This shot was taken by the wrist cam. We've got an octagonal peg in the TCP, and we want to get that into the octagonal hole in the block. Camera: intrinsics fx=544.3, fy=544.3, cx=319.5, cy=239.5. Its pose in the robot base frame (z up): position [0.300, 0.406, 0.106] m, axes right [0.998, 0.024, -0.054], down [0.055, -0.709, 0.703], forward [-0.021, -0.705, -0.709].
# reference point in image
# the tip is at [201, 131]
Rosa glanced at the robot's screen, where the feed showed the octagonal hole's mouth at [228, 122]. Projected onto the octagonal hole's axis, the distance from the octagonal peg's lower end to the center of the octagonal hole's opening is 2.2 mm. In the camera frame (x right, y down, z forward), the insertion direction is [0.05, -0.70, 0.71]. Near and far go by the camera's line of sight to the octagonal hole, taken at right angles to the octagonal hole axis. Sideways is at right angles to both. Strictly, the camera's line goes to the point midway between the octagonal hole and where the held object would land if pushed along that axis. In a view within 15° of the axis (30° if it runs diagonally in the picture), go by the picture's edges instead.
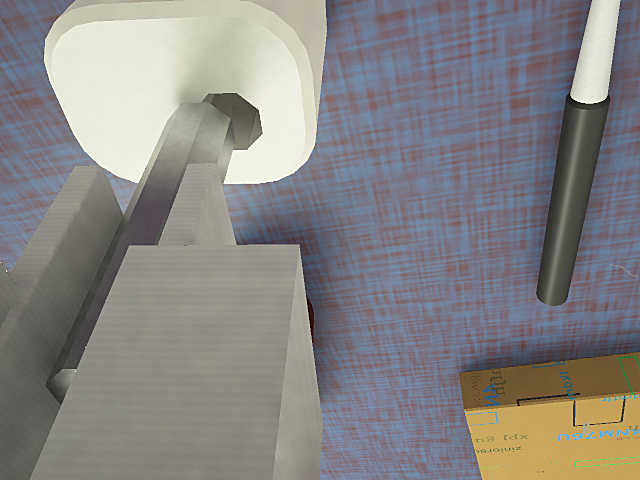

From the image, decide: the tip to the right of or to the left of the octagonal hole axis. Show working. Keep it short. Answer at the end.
Tip at [201, 131], octagonal hole at [228, 122]
Gap along the axis ≈ 2.2 mm
Pushed straight in, it lands at [204, 123]
Its miss has a component of 22.3 px to the left
Scale that way ≈ 6.83 px/mm
Offset = 22.3 / 6.83 = 3.3 mm
Final answer: left

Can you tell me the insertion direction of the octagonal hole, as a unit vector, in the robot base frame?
[0.00, 0.00, -1.00]

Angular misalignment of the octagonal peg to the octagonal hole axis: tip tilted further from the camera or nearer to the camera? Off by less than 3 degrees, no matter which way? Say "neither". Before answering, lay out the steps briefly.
Tip at [201, 131]
10 mm back along its center line: [186, 172]
If it were straight, that would be at [186, 172]
The difference has a component of 0.0 px nearer to the camera
At about 5.58 px/mm, that's 0.0 / 5.58 = 0.0 mm
Its back end leans asin(0.0 / 10) = 0° that way
Final answer: neither

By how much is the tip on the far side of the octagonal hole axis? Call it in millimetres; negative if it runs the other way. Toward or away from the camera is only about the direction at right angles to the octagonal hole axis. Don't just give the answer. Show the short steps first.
Tip at [201, 131], octagonal hole at [228, 122]
Gap along the axis ≈ 2.2 mm
Pushed straight in, it lands at [204, 123]
Its miss has a component of 8.5 px further from the camera
Scale that way ≈ 5.46 px/mm
Offset = 8.5 / 5.46 = 1.6 mm
Final answer: 1.6

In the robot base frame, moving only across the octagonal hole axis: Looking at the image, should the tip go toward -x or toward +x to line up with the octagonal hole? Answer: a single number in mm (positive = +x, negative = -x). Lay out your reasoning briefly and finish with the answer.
Move to the right ≈ 3.3 mm, along [0.93, -0.37, 0.00]
Move further from the camera ≈ -1.6 mm, along [-0.37, -0.93, 0.00]
x: 3.3 × 0.93 + -1.6 × -0.37 = 3.7 mm
Final answer: 3.7

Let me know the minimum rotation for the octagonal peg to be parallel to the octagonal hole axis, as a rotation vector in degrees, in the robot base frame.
[0, 0, 0]
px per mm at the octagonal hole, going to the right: 6.8
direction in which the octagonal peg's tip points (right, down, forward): [0.05, -0.70, 0.71]
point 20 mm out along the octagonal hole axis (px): [200, 211]
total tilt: 0 degrees
